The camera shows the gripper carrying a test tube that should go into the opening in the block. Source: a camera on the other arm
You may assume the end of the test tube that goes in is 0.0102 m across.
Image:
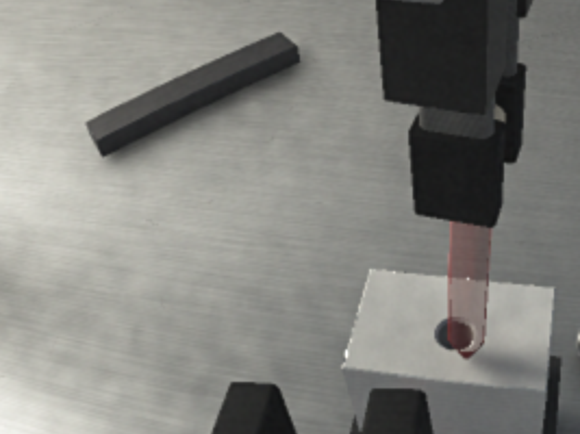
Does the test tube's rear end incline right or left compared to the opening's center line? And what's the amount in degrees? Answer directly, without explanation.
right, 2 degrees
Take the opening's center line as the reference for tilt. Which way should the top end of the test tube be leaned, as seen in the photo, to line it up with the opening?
Left
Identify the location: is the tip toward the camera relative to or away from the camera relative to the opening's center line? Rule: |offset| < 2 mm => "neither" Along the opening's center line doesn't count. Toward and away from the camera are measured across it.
toward
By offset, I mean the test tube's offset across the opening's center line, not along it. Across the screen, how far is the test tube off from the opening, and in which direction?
2.8 mm to the right
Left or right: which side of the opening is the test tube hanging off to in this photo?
right
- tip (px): [466, 355]
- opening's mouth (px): [455, 333]
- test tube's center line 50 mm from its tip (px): [470, 237]
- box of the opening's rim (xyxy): [437, 319, 473, 348]
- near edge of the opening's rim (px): [456, 348]
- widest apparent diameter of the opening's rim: 36 px
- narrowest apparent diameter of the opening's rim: 29 px
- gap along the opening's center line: 0.2 mm
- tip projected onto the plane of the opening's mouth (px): [466, 355]
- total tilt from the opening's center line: 2 degrees
